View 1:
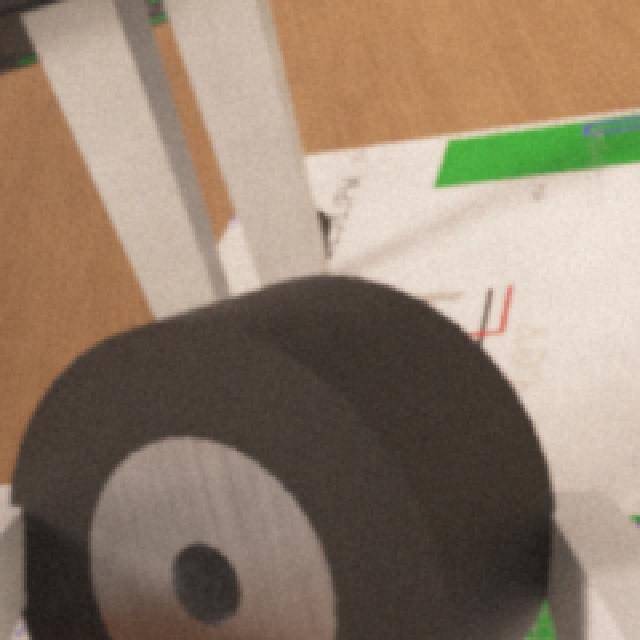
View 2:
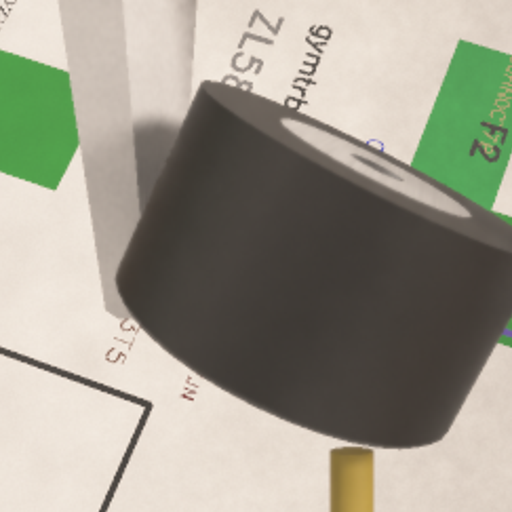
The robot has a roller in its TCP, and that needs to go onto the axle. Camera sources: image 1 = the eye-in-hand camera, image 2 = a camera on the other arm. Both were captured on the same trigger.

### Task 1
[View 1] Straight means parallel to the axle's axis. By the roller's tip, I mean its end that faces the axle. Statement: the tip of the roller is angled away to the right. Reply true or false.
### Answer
true

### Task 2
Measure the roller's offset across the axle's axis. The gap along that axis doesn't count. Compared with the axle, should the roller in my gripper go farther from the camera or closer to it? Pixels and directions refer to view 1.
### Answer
It should go farther from the camera.

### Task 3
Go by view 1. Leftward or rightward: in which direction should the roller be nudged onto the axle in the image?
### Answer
Leftward

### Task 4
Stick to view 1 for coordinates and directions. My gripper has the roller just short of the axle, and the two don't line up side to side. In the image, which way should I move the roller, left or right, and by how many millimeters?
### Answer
Left, 6 mm
